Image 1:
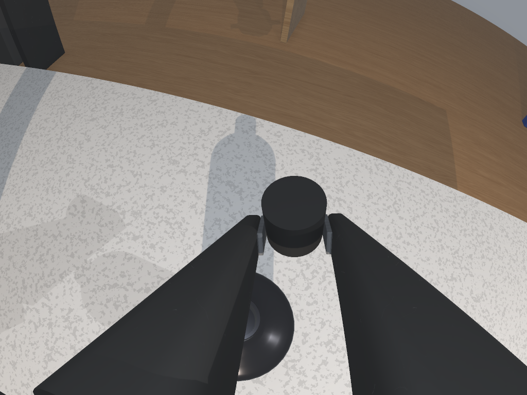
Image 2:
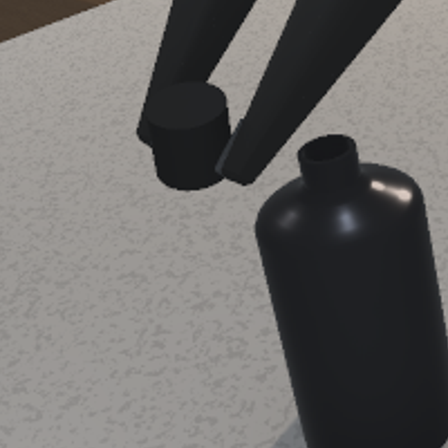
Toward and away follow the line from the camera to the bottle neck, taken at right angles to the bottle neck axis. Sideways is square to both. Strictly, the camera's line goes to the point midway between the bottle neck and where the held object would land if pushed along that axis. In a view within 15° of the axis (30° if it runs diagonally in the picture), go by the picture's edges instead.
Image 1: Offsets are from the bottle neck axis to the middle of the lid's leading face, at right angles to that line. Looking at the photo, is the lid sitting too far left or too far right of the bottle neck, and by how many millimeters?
Too far right, 7.0 mm
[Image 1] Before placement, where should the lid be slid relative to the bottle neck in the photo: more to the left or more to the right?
It should be slid more to the left.
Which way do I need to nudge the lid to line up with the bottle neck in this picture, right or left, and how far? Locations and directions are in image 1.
Left, 7.0 mm
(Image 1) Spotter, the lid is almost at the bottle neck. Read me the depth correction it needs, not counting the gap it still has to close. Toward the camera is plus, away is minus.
+38.1 mm
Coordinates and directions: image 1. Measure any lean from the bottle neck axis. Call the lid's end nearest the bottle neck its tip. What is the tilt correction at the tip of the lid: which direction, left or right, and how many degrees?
Left, 12.5°
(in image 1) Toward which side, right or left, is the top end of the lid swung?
left
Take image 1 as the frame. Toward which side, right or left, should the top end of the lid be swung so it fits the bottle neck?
right
